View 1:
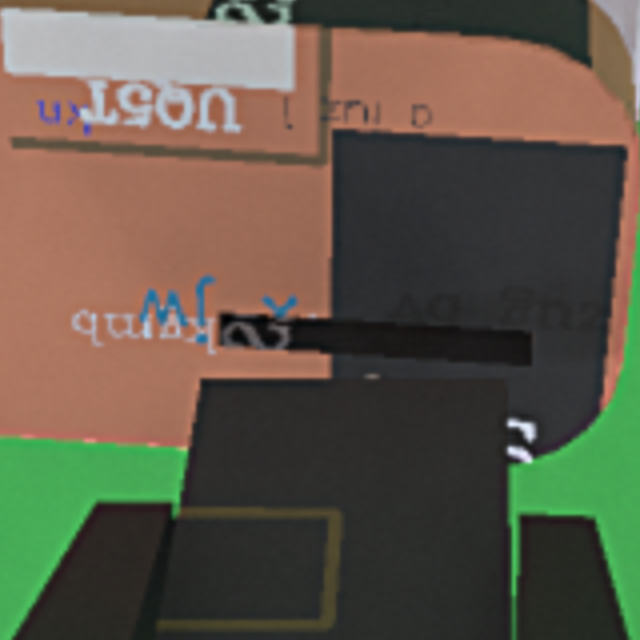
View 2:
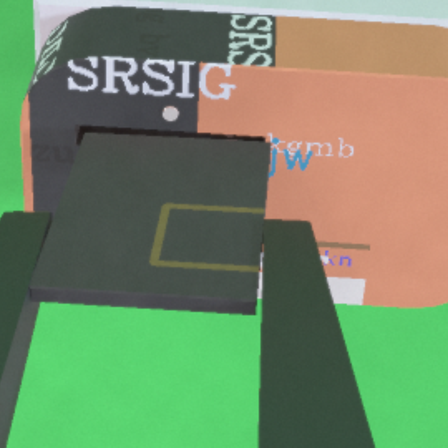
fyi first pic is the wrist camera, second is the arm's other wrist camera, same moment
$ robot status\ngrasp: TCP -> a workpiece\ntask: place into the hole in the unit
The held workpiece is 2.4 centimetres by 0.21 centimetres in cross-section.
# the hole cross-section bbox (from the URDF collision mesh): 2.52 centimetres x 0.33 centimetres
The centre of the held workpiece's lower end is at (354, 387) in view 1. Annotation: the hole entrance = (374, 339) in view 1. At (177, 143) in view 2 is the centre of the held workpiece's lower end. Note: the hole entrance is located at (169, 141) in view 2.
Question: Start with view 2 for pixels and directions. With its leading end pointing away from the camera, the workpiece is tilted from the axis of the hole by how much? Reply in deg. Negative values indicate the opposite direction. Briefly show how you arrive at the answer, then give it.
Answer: If it were straight, the workpiece would be seen about 35° from end-on
It's seen about 32° from end-on
Its rear end leans 35 - 32 = 3° nearer to the camera, so its leading end points further from the camera
=> 3

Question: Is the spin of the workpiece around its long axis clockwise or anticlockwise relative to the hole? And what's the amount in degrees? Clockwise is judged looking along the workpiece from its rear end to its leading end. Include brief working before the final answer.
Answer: Across its leading end, its midline runs from (85, 138) to (271, 148)
Matched to the hole, that would run from (85, 135) to (270, 151)
So it's rolled about 2° anticlockwise
=> 2° anticlockwise

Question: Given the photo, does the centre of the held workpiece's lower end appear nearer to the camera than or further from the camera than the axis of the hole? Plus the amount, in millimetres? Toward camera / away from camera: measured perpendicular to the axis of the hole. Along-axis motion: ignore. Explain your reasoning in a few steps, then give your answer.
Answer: View 2: leading end at (177, 143), hole at (169, 141)
View 1: leading end at (354, 387), hole at (374, 339)
Let g be the gap along the axis, d the offset away from view 2's camera, and s the offset to the right in view 2
s ≈ 1.1 mm
In view 2 it looks 0.2 mm out along the axis: 0.58 g + 0.82 d = 0.2
In view 1 it looks 3.9 mm out along the axis: 0.56 g - 0.83 d = 3.9
Solving: g = 3.6 mm, d = -2.3 mm
=> 2.3 mm nearer

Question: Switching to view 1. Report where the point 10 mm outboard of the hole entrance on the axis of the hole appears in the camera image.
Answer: (364, 413)

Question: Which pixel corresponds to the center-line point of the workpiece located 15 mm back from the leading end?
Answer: (344, 517)

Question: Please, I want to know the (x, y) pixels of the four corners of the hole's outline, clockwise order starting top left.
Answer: (217, 311), (533, 331), (531, 366), (217, 346)

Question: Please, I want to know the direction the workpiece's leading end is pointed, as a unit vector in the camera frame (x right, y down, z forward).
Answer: [0.01, -0.56, 0.83]

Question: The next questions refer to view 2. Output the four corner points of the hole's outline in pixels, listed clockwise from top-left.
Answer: (74, 124), (266, 136), (264, 157), (75, 145)

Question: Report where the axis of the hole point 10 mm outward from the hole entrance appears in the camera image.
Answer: (163, 186)

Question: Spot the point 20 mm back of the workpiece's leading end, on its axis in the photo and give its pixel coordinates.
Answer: (156, 234)

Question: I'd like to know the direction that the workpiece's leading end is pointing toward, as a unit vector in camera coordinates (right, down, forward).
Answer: [0.09, -0.45, 0.89]

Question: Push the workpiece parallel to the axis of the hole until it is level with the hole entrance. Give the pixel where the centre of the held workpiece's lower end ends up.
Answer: (179, 127)

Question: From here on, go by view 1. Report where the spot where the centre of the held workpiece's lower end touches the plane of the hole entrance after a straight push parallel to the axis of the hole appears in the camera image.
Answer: (358, 361)
